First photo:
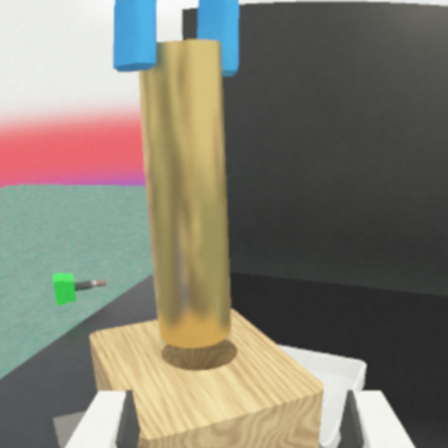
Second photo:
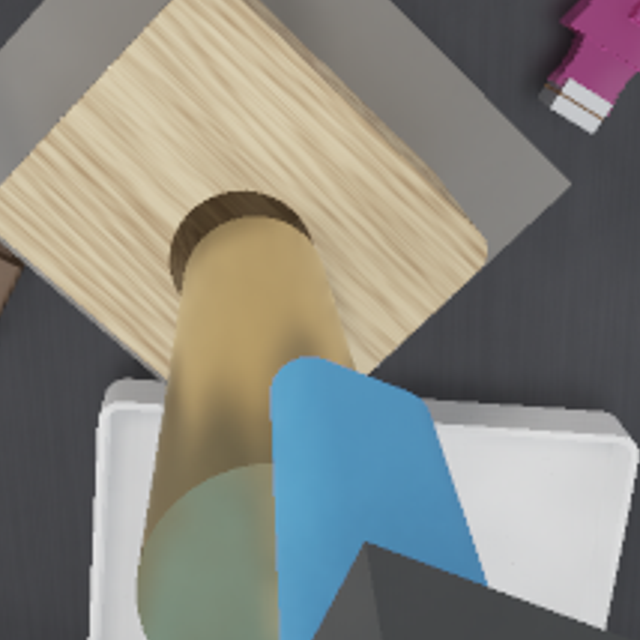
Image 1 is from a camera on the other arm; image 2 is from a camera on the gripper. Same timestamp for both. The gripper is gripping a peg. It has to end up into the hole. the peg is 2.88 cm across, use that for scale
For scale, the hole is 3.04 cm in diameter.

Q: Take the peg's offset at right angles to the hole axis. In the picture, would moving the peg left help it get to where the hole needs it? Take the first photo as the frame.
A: No
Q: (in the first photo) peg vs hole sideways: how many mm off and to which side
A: 1.2 mm, left
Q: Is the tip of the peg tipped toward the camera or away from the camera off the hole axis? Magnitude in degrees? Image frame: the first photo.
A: Away, 2°
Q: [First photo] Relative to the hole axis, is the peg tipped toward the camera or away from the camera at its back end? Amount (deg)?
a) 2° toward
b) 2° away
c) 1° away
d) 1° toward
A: a
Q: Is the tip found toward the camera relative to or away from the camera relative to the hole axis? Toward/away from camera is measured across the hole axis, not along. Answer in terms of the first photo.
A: Away
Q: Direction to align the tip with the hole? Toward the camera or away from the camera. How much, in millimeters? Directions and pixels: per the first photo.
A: Toward, 3.4 mm
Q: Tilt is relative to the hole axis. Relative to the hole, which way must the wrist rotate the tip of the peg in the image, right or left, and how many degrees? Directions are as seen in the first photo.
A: Left, 2 degrees
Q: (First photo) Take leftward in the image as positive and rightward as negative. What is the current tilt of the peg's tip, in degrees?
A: -2°
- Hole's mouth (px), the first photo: (199, 351)
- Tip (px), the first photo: (195, 329)
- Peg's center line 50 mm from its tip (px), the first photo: (187, 206)
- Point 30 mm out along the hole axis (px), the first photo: (196, 280)
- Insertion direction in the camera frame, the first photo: [0.00, 0.93, 0.36]
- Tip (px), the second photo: (254, 286)
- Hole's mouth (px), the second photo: (242, 261)
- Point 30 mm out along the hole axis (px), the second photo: (242, 313)
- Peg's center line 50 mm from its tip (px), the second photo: (261, 379)
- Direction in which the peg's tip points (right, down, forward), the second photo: [-0.02, -0.23, 0.97]
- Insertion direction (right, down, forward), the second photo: [-0.01, -0.28, 0.96]
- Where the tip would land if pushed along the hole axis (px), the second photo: (254, 273)
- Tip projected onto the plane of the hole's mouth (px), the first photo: (196, 347)
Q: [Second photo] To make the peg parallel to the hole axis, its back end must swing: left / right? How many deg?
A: Left, 1°
